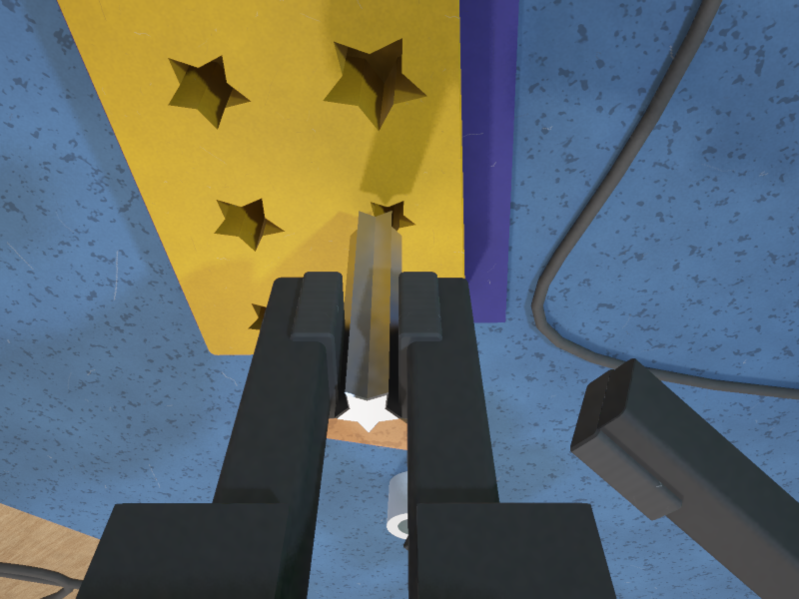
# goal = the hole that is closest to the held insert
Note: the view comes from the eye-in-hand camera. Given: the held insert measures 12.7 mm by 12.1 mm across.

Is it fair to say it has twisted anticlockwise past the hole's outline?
No
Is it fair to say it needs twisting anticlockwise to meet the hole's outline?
Yes
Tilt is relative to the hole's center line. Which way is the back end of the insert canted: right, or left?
It's canted right.
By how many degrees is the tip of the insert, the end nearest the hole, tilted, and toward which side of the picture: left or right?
2° to the left
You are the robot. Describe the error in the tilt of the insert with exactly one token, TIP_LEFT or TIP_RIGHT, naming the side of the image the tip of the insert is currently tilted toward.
TIP_LEFT
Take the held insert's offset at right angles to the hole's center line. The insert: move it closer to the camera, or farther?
Farther
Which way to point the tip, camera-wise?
Toward the camera.
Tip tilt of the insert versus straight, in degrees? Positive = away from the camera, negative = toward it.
+4°
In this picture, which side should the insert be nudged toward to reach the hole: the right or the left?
It should be nudged toward the right.
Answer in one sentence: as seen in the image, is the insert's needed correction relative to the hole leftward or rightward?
Its needed correction is rightward.
